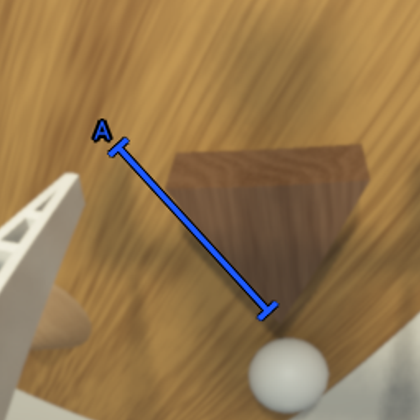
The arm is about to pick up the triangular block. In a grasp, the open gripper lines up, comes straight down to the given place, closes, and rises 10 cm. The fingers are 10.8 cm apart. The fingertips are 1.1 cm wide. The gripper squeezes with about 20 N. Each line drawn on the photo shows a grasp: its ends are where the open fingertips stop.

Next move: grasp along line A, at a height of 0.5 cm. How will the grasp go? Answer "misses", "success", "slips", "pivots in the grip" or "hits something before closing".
misses
